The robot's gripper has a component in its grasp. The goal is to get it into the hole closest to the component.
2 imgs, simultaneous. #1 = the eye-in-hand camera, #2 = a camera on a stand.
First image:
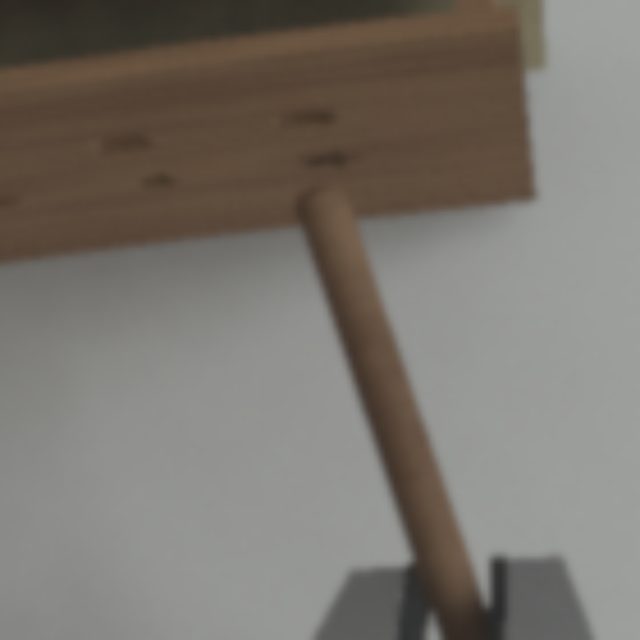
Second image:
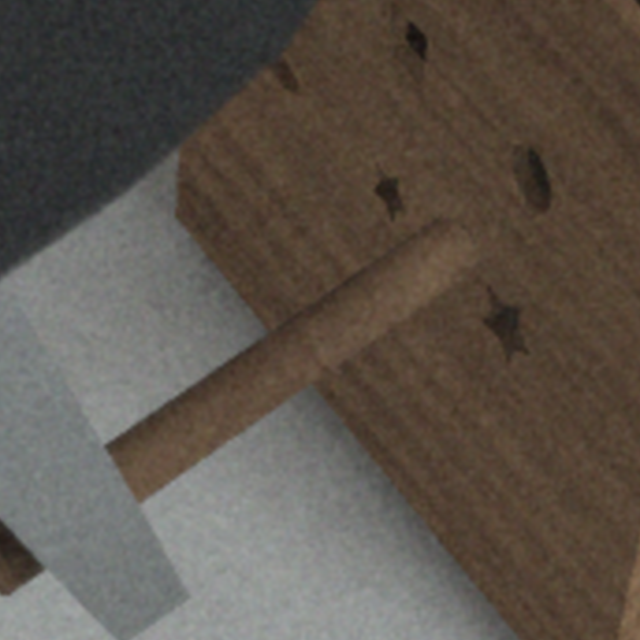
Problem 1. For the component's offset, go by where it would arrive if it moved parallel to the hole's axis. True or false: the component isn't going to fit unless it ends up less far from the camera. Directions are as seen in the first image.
True
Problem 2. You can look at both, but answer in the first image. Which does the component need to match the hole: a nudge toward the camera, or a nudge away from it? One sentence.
It needs a nudge toward the camera.
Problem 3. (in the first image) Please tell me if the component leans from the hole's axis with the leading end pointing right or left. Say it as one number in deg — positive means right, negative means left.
-13
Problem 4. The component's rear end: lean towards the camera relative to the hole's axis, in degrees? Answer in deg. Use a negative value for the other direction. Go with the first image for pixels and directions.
+2
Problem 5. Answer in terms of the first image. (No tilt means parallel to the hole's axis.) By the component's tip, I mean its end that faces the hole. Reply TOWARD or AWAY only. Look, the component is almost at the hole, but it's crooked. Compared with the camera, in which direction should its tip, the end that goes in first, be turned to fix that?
TOWARD
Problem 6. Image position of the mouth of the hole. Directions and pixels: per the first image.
(306, 120)
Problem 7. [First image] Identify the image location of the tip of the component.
(316, 191)
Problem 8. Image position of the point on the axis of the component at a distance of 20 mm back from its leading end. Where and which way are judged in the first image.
(385, 394)
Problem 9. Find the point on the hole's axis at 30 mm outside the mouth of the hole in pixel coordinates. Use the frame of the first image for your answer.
(335, 449)
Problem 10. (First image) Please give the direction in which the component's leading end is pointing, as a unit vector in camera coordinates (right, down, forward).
[-0.32, -0.95, 0.02]
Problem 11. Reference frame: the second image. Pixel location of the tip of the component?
(460, 240)
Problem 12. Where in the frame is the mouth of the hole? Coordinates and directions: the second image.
(529, 177)
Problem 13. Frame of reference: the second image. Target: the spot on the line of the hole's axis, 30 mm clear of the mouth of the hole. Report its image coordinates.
(192, 315)
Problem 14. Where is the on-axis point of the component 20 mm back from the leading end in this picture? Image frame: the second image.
(277, 366)
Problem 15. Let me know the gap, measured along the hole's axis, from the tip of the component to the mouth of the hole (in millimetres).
6 mm
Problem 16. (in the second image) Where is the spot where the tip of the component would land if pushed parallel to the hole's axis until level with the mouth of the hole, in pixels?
(522, 214)
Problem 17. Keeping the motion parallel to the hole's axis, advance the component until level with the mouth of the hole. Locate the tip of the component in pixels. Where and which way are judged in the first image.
(311, 130)
